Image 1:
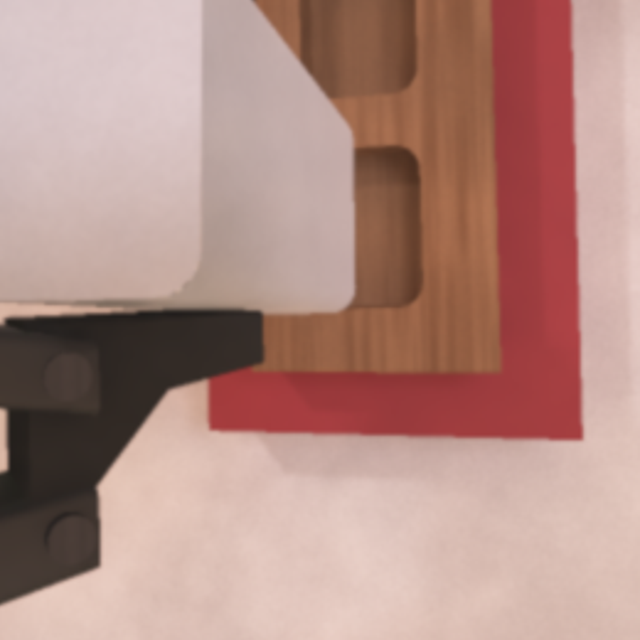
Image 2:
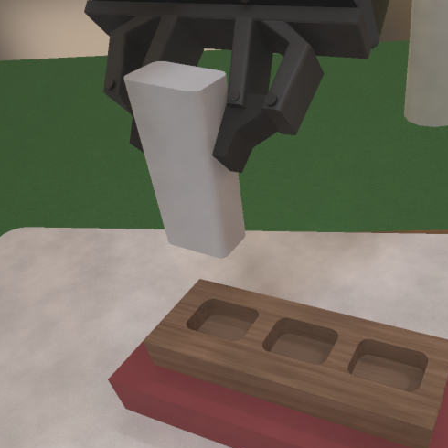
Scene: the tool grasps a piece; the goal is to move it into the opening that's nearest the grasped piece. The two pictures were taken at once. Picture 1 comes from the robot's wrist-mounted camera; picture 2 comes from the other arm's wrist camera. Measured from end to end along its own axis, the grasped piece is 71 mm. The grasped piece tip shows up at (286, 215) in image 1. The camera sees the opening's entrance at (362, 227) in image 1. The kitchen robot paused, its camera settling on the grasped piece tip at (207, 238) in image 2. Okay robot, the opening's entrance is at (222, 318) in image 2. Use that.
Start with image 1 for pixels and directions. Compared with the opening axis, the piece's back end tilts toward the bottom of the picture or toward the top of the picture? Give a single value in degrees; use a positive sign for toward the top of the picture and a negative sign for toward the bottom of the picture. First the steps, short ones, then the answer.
Leading end at (286, 215)
50 mm back along its center line: (169, 156)
If it were straight, that would be at (172, 189)
The difference has a component of 33.5 px toward the top of the picture
At about 9.43 px/mm, that's 33.5 / 9.43 = 3.6 mm
Its back end leans asin(3.6 / 50) = 4° that way, so its leading end points toward the bottom of the picture
Answer: 4
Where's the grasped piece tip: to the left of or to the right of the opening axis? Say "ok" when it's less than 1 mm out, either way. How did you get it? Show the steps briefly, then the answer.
Leading end at (286, 215), opening at (362, 227)
Gap along the axis ≈ 48.8 mm
Pushed straight in, it lands at (340, 228)
Its miss has a component of 22.1 px to the left
Scale that way ≈ 4.51 px/mm
Offset = 22.1 / 4.51 = 4.9 mm
Answer: Left
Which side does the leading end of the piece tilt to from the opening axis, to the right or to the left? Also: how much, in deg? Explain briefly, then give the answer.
Leading end at (286, 215)
50 mm back along its center line: (169, 156)
If it were straight, that would be at (172, 189)
The difference has a component of 3.6 px to the left
At about 8.8 px/mm, that's 3.6 / 8.8 = 0.4 mm
Its back end leans asin(0.4 / 50) = 0° that way
Answer: 0 deg
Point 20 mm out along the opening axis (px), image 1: (346, 223)
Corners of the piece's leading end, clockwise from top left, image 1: (221, 124), (352, 114), (355, 312), (222, 314)
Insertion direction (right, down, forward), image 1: [0.26, -0.01, 0.97]
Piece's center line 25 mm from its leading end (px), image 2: (197, 190)
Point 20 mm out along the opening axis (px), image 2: (214, 290)
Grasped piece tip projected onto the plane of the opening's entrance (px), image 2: (227, 313)
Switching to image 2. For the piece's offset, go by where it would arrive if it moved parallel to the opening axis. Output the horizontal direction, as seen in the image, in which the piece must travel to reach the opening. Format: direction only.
left
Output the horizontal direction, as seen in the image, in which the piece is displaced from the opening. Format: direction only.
right
